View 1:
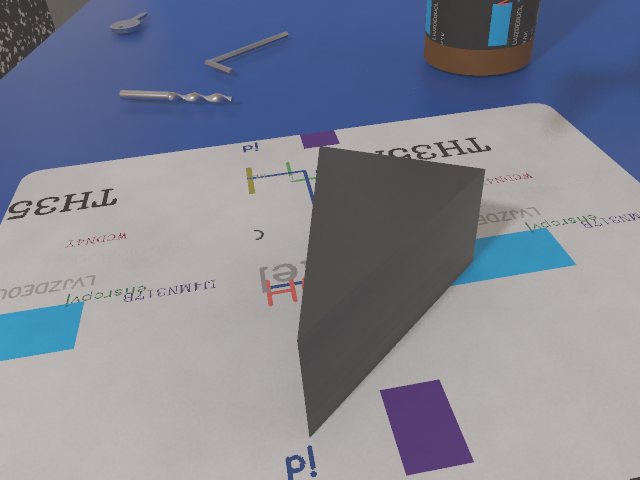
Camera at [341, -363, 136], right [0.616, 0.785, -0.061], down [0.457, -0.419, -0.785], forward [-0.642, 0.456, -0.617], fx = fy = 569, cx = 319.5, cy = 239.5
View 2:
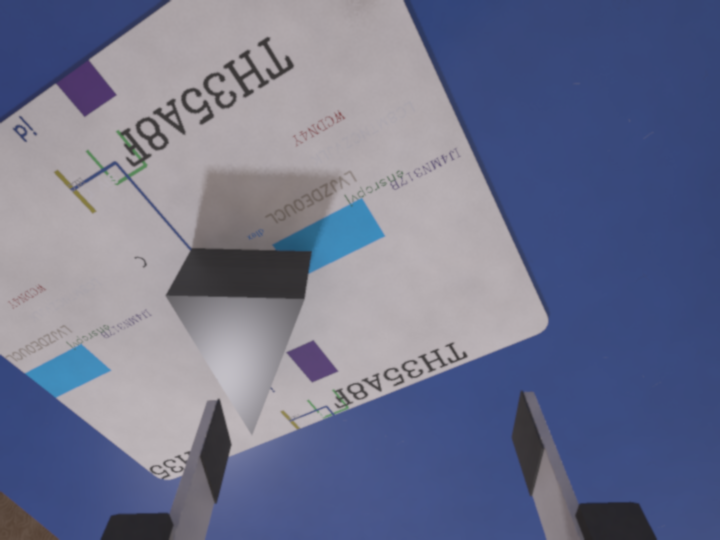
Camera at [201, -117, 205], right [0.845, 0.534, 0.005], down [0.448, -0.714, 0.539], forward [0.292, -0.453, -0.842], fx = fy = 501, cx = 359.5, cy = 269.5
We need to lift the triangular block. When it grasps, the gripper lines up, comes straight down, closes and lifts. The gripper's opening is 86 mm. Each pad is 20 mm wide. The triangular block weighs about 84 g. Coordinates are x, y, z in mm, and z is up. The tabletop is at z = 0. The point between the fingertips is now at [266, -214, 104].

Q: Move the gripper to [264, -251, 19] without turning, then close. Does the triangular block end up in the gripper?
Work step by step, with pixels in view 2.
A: Open fingertips: [229, 322] and [411, 317]
Their height above the table: 19 mm
Way in: a finger hits the triangular block at [222, 367].
Answer: No.

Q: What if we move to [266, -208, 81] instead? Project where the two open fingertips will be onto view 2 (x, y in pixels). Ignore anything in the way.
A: [248, 357] and [508, 350]

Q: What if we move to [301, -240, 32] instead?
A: [305, 358] and [491, 353]

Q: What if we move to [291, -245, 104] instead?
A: [253, 500] and [506, 494]
